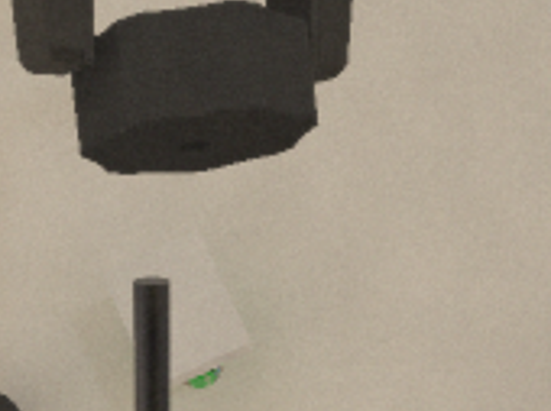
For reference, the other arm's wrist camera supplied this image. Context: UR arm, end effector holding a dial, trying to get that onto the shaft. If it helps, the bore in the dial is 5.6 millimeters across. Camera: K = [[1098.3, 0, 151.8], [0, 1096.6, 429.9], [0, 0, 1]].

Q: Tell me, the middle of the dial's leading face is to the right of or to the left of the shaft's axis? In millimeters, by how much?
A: 6.5 mm right
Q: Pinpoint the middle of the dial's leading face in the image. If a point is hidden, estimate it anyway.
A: (199, 145)
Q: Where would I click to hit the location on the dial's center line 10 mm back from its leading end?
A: (190, 73)
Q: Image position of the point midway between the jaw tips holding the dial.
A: (188, 75)
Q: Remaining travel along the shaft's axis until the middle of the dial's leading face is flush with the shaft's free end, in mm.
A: 18.3 mm
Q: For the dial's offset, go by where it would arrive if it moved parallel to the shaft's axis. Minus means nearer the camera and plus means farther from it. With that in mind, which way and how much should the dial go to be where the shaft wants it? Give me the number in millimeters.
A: -3.4 mm
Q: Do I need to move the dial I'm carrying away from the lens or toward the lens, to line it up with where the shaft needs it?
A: I need to move it toward the lens.
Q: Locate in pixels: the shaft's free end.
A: (151, 281)
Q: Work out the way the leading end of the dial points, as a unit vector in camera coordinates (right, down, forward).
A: [0.12, 0.99, 0.00]
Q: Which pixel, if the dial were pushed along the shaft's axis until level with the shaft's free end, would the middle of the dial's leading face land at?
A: (197, 276)
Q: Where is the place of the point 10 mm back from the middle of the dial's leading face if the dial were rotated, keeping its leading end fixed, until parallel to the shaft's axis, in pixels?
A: (200, 69)
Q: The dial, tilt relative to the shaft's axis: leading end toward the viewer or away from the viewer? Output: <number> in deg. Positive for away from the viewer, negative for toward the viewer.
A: -20
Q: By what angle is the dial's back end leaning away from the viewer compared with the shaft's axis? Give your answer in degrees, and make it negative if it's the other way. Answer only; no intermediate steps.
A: 20
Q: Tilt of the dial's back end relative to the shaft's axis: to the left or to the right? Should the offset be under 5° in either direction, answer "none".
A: left
